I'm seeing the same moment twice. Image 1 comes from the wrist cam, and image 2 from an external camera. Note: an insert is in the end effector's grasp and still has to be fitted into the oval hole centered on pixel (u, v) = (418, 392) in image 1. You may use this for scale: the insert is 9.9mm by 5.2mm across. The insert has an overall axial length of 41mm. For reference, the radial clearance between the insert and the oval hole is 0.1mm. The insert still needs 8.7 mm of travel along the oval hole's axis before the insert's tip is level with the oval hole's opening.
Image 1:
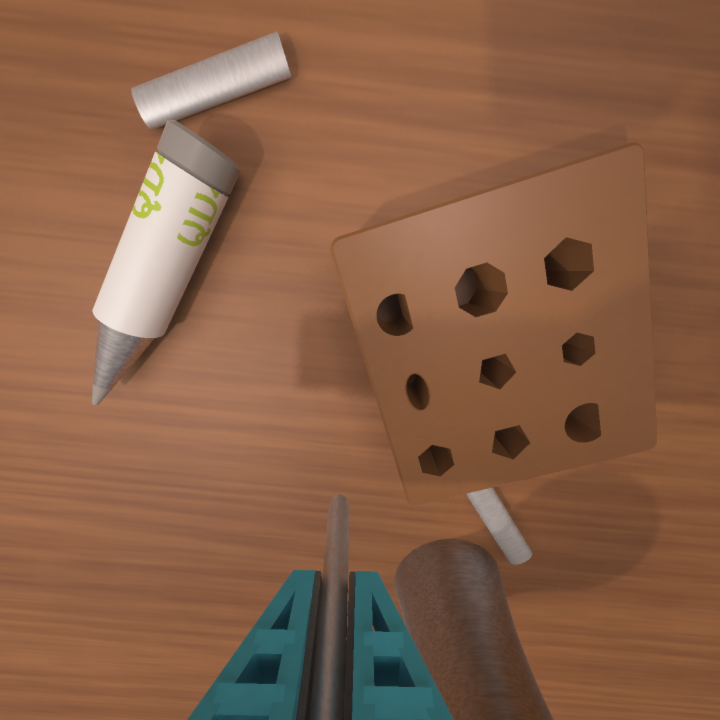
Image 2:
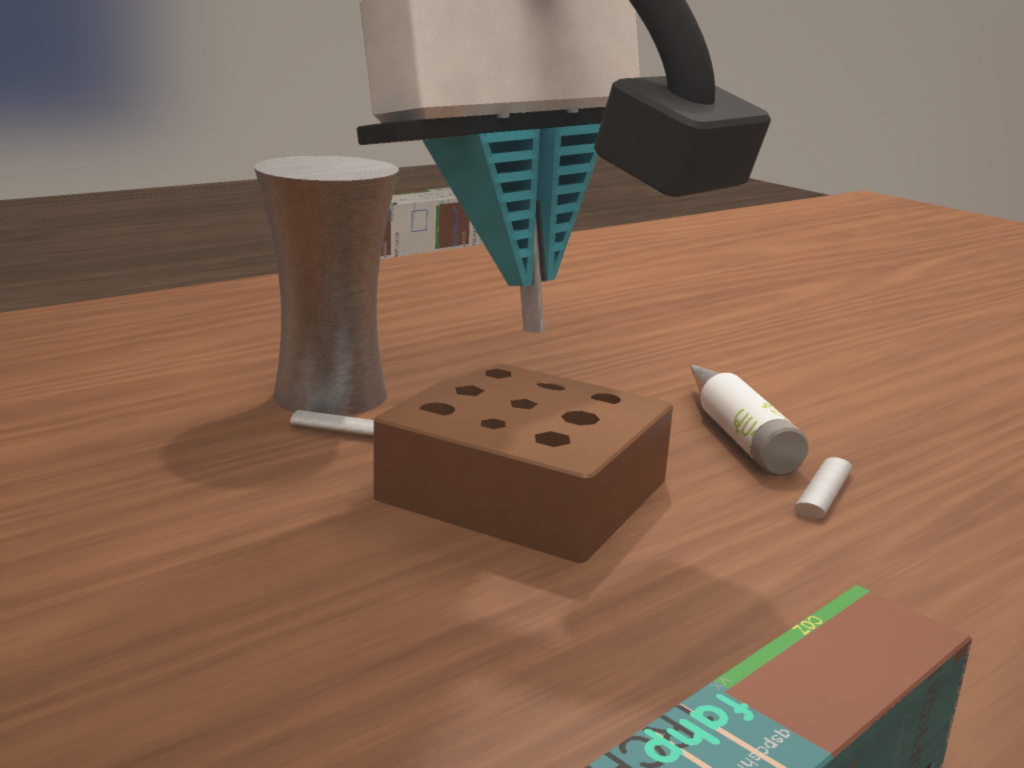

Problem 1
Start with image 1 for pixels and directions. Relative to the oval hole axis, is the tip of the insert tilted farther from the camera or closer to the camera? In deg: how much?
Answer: Closer, 9°
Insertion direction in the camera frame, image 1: [0.01, -0.27, 0.96]
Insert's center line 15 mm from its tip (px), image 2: x=530, y=290
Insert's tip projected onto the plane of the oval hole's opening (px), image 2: x=532, y=352
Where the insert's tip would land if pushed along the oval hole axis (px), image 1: x=341, y=485
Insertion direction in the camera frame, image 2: [-0.05, 0.93, 0.36]

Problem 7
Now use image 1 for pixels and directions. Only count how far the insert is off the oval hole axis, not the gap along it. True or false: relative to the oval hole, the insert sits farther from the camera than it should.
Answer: True
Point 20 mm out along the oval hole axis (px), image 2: x=554, y=330
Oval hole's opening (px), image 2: x=550, y=385
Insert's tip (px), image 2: x=533, y=330
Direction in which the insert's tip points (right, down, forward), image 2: [0.08, 0.96, 0.26]
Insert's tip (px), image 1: x=339, y=508
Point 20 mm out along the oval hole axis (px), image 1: x=435, y=431

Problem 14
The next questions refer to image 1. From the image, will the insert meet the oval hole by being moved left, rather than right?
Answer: No

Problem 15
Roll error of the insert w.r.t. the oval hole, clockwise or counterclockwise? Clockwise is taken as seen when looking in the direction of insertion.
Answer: Clockwise

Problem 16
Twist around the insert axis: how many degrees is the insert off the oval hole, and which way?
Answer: 17°, clockwise
